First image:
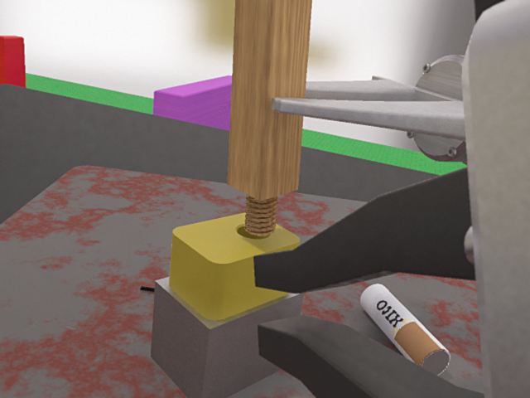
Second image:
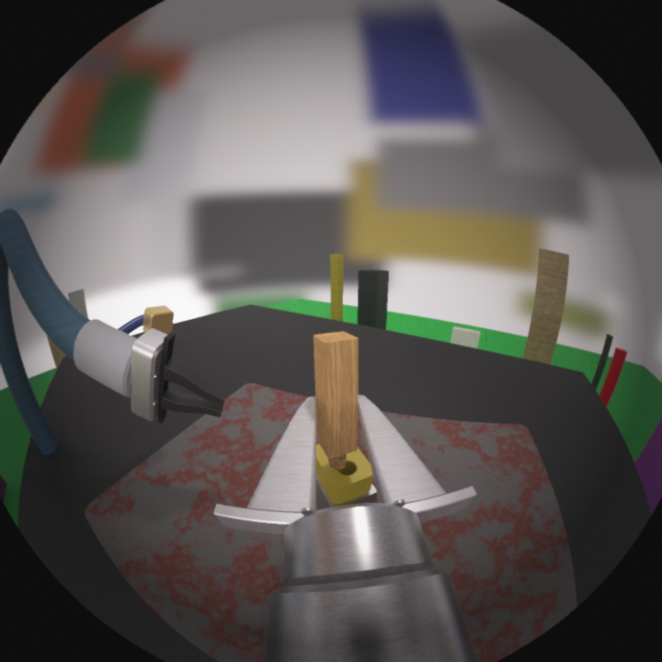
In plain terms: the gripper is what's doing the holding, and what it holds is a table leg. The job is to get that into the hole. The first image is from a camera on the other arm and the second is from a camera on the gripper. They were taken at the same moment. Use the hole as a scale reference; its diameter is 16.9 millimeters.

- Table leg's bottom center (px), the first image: [259, 229]
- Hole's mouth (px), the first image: [253, 231]
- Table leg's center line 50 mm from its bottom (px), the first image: [265, 132]
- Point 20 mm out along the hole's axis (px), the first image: [258, 195]
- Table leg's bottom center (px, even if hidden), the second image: [337, 464]
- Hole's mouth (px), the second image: [347, 467]
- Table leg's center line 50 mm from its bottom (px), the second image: [336, 419]
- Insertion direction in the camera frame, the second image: [0.00, 0.95, 0.31]
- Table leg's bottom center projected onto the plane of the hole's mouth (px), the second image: [337, 467]
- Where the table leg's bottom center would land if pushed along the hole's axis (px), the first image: [258, 238]
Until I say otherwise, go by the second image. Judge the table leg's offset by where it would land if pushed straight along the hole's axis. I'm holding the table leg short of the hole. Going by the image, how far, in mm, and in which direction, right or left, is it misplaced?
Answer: 8.9 mm, left
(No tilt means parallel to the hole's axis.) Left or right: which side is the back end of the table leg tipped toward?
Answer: Left
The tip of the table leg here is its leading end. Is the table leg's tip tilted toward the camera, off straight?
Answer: Yes.
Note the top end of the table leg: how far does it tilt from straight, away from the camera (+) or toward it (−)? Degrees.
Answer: 5°
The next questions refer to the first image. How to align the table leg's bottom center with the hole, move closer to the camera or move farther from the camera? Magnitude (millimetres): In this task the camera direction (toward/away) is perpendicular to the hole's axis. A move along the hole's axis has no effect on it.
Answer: Farther, 8.3 mm
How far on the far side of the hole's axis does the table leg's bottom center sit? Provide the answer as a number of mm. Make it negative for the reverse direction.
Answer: -8.3
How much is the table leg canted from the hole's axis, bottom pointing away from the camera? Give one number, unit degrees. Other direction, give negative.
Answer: 3
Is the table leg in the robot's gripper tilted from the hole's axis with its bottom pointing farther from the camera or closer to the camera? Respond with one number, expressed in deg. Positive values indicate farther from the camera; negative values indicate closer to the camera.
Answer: 3
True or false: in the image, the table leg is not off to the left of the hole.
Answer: True
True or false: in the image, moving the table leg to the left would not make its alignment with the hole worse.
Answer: True
